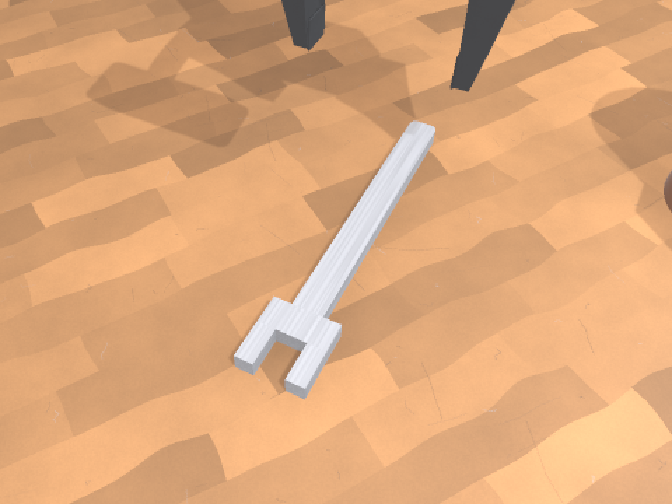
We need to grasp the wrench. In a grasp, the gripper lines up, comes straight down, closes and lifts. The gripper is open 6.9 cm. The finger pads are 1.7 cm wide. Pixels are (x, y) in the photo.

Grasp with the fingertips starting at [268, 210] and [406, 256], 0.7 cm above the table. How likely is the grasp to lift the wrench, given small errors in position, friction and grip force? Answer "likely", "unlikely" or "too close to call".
too close to call
